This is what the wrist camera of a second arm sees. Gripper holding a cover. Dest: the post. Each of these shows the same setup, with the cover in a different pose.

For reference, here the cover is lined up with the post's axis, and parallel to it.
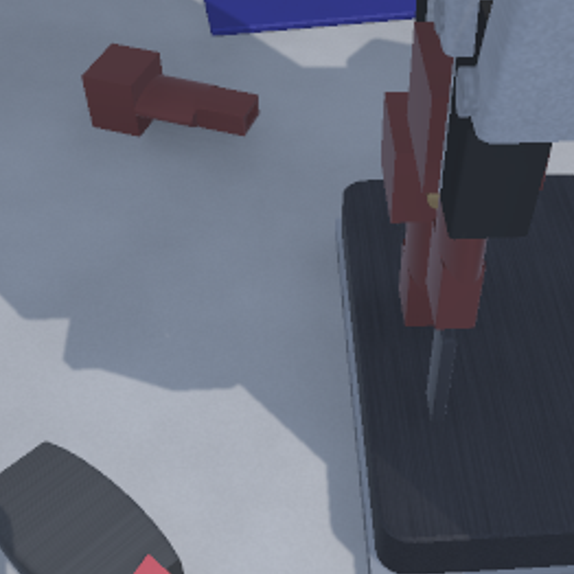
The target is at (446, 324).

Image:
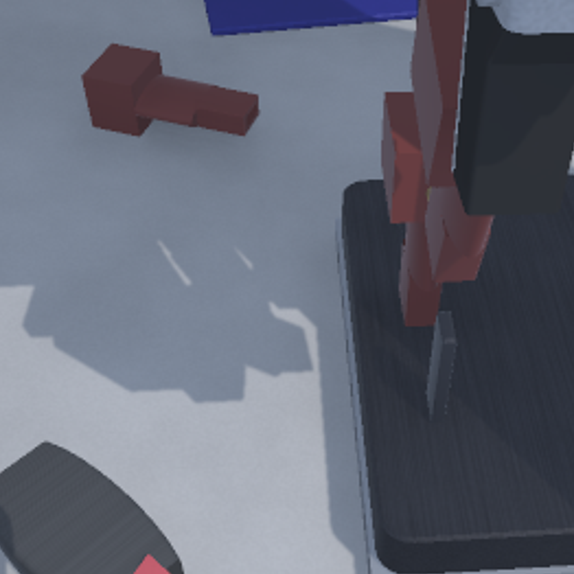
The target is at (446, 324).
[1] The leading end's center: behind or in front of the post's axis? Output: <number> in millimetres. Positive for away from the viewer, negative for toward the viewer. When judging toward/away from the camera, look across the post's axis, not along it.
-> 0
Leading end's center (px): (449, 249)

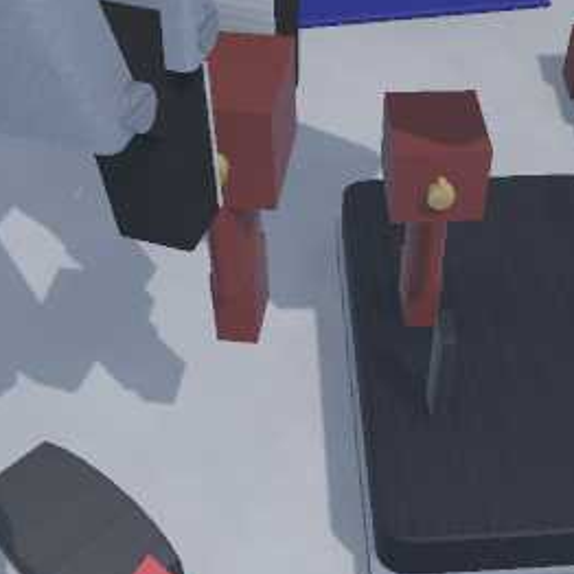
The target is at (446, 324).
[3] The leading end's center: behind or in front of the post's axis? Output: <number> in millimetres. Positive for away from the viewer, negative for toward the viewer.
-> -4
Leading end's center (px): (243, 317)

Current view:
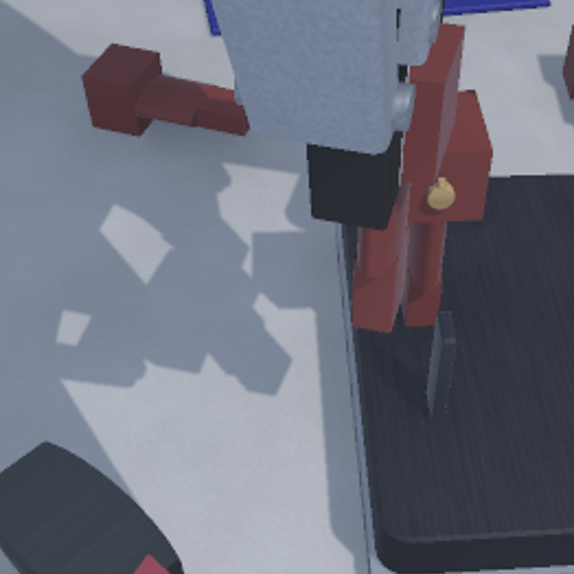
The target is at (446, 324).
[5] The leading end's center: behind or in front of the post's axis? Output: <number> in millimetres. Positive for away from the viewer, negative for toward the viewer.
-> -2
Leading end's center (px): (378, 308)

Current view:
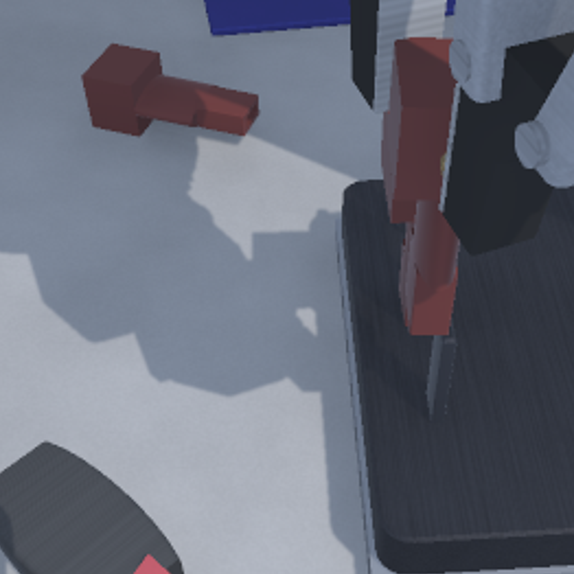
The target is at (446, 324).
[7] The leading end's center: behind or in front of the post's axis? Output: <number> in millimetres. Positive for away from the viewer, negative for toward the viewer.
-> 2
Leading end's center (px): (426, 311)

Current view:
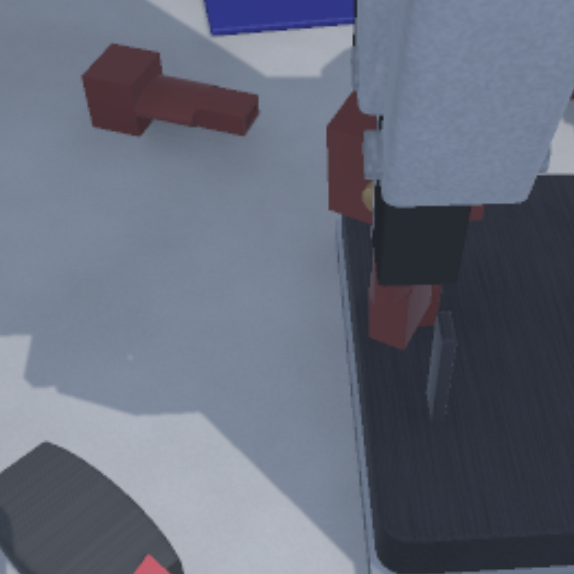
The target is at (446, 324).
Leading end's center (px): (399, 319)

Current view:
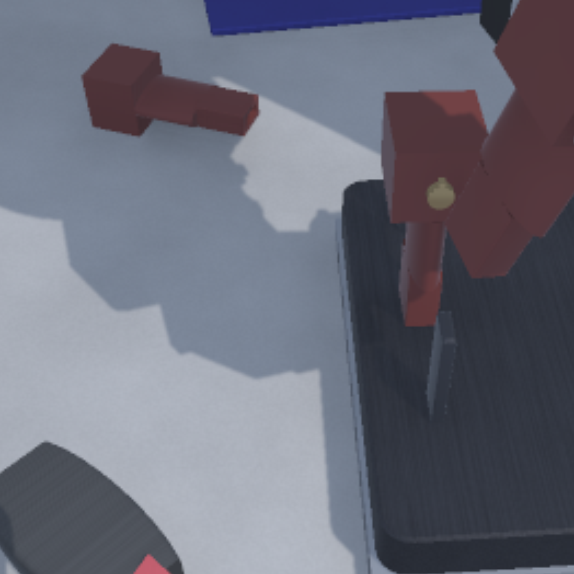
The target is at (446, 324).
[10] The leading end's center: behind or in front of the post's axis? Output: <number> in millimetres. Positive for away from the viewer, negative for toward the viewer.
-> 2
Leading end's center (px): (474, 249)

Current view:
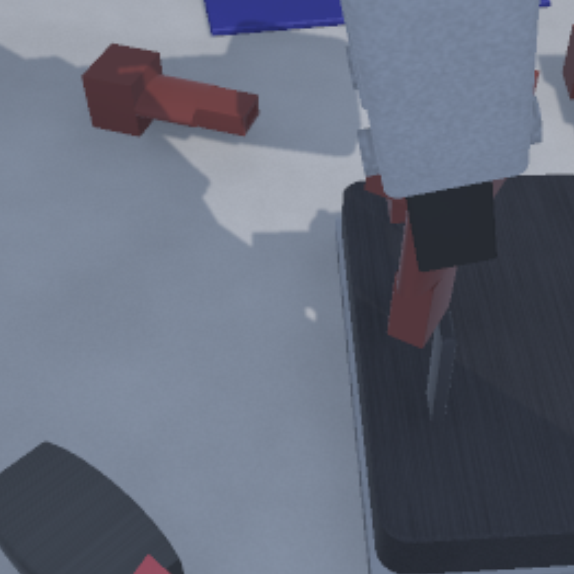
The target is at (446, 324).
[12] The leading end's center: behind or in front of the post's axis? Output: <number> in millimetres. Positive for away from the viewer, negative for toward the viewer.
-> -1
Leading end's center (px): (418, 320)
